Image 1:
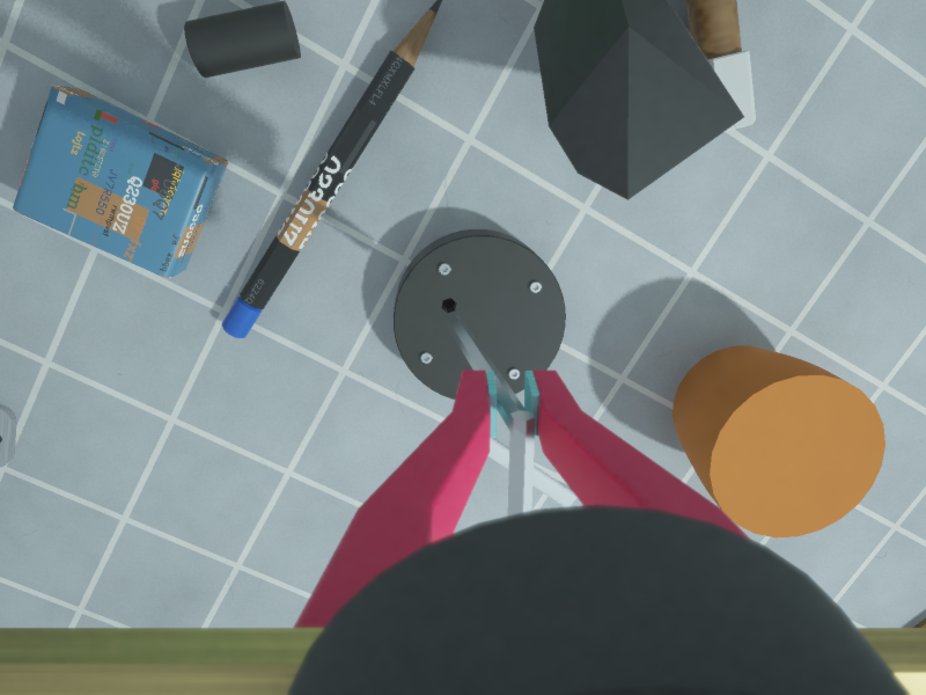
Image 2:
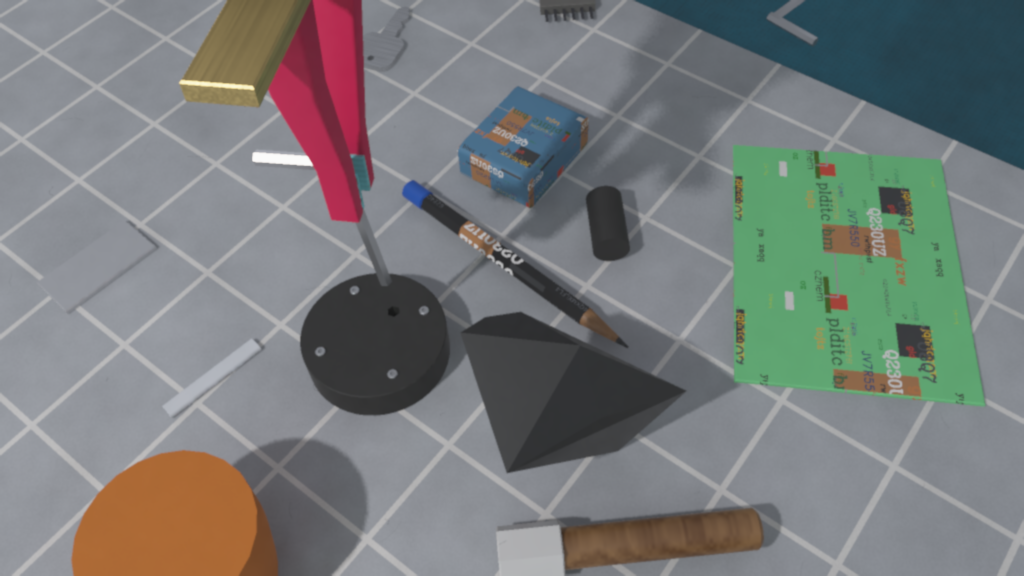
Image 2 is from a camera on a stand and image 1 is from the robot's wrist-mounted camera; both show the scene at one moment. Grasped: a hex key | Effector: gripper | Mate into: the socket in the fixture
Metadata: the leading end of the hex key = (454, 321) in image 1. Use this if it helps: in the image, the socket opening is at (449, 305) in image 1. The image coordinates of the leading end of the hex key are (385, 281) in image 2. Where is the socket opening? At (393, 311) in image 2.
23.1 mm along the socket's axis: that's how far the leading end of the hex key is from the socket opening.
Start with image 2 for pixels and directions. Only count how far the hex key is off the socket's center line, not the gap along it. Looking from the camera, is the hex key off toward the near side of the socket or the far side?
Near side
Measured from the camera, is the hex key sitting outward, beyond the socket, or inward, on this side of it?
Inward
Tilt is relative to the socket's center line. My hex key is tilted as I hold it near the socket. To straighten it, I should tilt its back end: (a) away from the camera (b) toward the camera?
a
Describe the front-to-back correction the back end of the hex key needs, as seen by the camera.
Leaning away from the camera
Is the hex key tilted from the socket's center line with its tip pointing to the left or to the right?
right
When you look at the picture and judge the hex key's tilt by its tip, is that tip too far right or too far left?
The tip is too far right.
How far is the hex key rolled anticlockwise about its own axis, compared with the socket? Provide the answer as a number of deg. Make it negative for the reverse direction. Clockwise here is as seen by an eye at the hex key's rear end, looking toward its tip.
12
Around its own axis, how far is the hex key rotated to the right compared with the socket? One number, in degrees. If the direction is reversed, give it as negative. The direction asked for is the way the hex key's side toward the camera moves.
12
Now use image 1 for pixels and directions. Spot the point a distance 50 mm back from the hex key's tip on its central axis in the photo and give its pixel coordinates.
(489, 375)
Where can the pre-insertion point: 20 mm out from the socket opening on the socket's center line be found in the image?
(451, 320)
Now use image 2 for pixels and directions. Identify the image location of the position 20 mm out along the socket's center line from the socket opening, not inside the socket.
(386, 284)
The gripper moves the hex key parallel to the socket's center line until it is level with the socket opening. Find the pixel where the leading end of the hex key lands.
(393, 312)
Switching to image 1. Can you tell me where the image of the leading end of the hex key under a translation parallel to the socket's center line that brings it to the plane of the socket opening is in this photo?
(450, 304)
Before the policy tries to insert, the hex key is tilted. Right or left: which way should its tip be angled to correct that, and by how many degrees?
Right, 7 degrees
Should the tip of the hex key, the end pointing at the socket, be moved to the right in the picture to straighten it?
Yes
